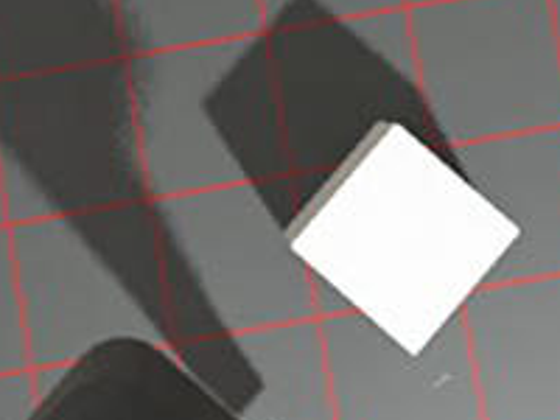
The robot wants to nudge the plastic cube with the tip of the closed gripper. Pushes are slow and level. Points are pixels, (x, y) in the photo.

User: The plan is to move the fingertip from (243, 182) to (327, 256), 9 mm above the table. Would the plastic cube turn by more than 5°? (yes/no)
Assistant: yes
